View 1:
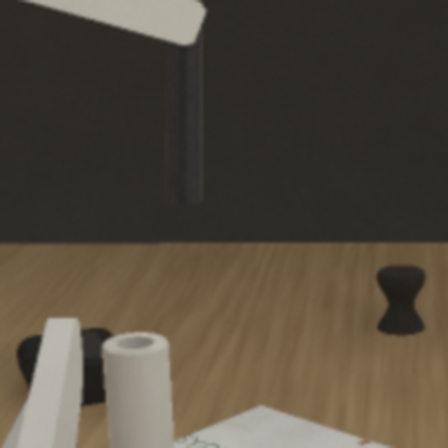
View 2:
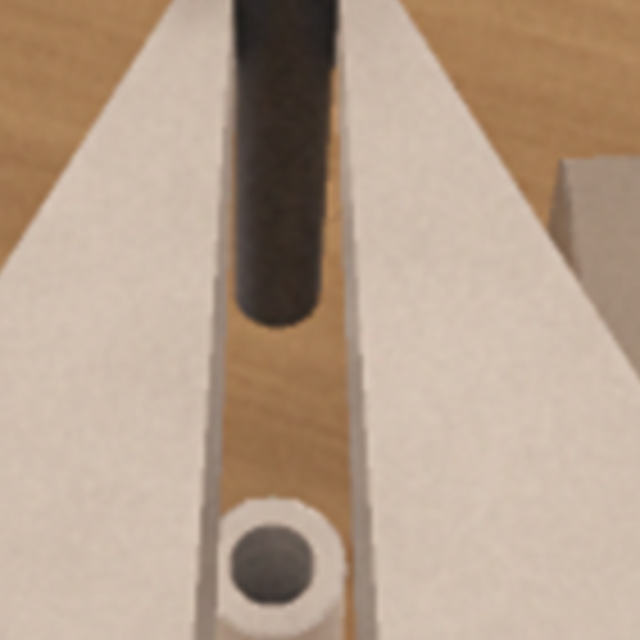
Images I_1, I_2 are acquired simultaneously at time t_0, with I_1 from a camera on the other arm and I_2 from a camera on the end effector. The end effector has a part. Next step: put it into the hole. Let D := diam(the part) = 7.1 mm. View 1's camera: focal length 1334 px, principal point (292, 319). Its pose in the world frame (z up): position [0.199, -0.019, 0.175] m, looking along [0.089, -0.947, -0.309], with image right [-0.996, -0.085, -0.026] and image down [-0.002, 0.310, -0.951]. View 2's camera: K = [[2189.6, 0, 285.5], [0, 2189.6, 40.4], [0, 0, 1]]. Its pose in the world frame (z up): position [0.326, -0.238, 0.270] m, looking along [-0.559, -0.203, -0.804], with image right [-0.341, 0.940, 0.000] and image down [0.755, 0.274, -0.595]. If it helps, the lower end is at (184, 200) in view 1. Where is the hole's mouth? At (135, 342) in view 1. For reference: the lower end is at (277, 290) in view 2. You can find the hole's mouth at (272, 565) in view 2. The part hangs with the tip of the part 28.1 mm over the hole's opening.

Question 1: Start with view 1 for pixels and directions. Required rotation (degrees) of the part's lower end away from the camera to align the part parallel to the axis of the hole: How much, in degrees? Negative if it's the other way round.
-1
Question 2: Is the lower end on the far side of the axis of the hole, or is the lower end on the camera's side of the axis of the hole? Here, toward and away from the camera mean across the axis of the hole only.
Far side
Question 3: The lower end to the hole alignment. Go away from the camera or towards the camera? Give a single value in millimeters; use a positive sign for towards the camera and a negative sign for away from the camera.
1.2
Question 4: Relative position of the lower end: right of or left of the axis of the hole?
Right
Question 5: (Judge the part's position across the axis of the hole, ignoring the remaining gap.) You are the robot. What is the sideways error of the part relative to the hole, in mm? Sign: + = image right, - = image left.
+11.2 mm
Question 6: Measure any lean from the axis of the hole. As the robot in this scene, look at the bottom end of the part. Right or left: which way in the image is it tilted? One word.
left
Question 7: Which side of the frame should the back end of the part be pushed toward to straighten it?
Left
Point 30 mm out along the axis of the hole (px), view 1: (125, 194)
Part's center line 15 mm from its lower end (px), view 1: (184, 123)
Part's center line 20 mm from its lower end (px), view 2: (281, 142)
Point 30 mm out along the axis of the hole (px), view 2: (270, 406)
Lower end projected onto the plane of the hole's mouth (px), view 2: (278, 447)
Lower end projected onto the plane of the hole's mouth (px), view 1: (191, 337)
